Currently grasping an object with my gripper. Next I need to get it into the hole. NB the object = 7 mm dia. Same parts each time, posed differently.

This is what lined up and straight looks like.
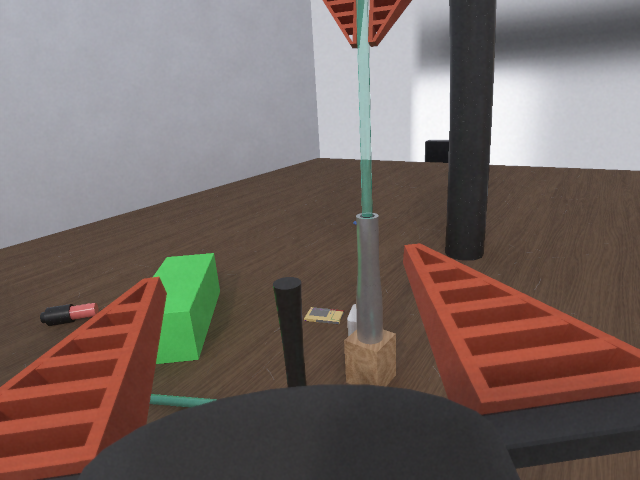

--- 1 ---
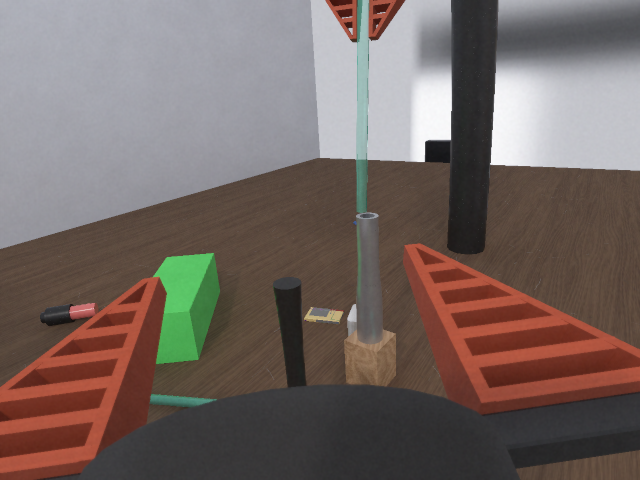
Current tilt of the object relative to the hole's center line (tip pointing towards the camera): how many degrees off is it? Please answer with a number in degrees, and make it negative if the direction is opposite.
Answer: -1.2
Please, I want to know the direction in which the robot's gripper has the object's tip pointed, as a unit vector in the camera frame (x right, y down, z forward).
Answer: [0.03, 0.93, 0.36]

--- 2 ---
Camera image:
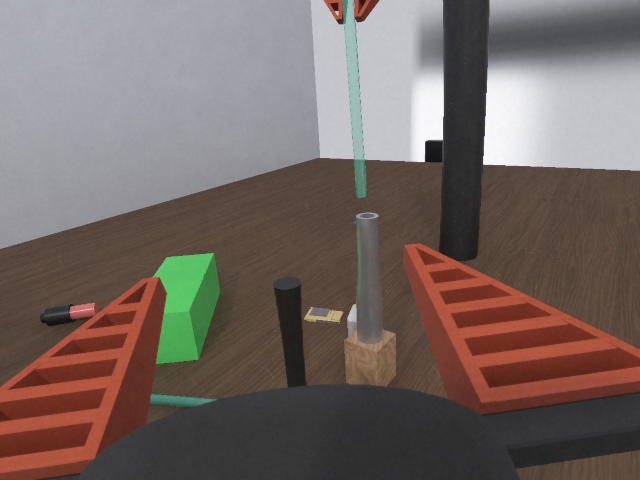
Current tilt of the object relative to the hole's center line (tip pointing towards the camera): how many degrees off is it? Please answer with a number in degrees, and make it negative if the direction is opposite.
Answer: 1.2
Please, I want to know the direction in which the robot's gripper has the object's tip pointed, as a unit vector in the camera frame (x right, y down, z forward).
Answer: [0.10, 0.94, 0.31]

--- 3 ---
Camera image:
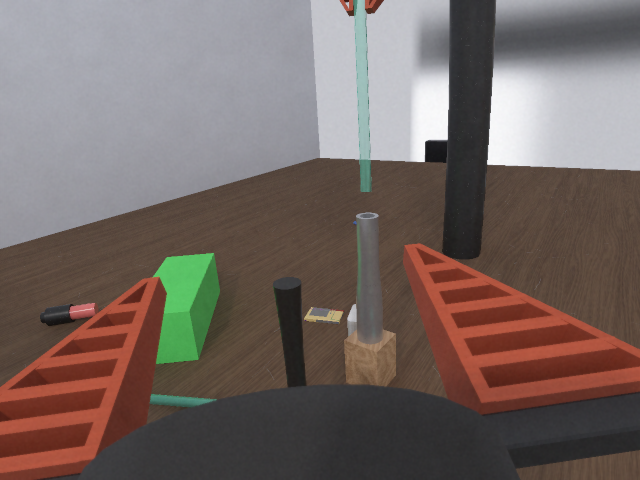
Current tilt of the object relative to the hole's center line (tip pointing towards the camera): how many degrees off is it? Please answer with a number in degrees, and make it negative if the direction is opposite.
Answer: 2.5
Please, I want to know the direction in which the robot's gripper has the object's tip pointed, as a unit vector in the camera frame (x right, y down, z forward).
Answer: [0.07, 0.95, 0.30]

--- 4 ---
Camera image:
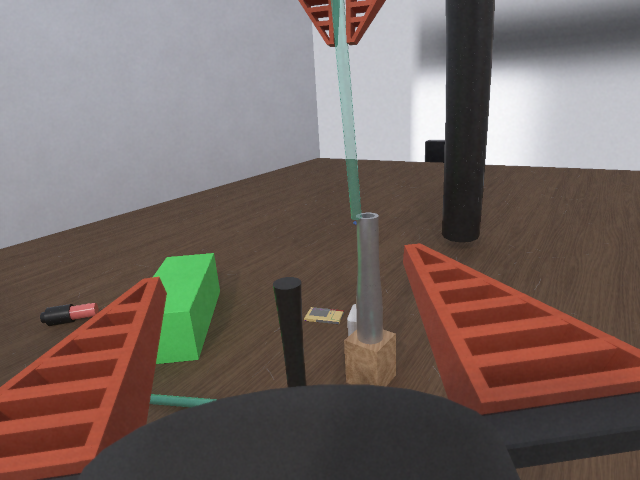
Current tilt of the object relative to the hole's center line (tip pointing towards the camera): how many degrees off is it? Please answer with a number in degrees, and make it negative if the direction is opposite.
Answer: -11.0
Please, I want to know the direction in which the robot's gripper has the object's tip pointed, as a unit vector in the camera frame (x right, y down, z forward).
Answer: [0.12, 0.85, 0.51]

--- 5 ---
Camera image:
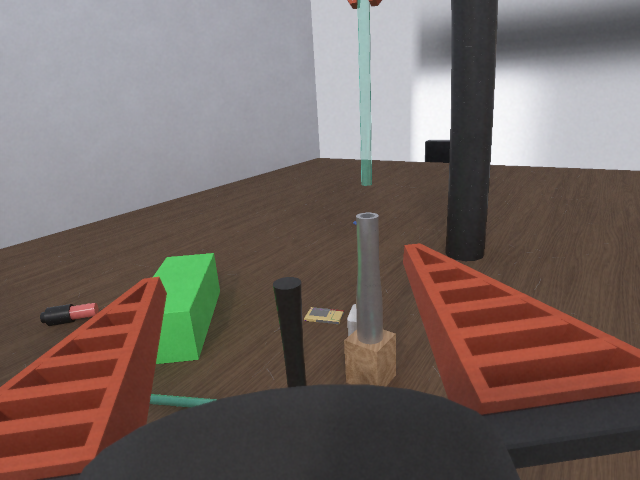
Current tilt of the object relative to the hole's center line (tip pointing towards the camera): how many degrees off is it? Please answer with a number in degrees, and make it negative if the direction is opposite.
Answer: -0.1
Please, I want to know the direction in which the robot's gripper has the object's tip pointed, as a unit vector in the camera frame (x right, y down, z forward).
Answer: [0.06, 0.94, 0.34]
